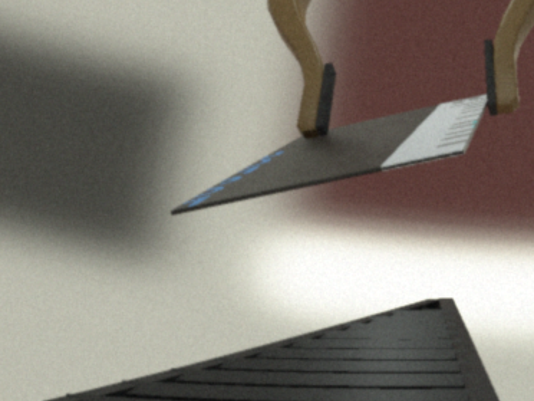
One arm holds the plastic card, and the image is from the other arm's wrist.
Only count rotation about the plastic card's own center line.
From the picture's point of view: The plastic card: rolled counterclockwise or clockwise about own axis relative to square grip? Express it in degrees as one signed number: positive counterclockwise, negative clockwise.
+5
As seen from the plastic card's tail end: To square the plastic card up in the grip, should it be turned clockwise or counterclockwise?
counterclockwise
